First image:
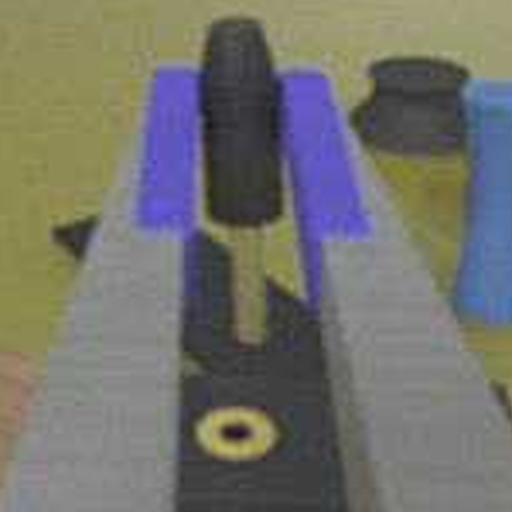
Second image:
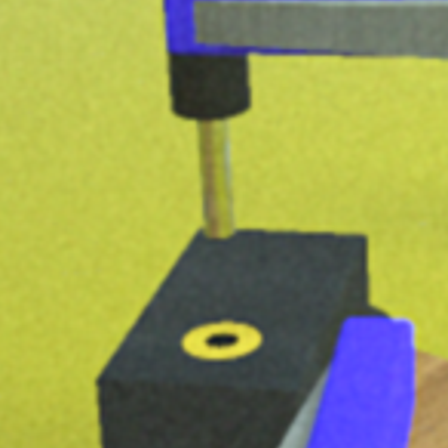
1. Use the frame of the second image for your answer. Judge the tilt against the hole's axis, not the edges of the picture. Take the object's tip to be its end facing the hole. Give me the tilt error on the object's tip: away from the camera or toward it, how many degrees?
Away from the camera, 2°
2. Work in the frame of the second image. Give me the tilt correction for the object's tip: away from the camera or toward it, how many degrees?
Toward the camera, 2°
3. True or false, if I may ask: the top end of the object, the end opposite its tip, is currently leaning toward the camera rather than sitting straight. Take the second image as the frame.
True
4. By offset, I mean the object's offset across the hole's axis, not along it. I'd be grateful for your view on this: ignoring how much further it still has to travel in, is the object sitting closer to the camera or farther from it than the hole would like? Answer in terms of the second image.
farther
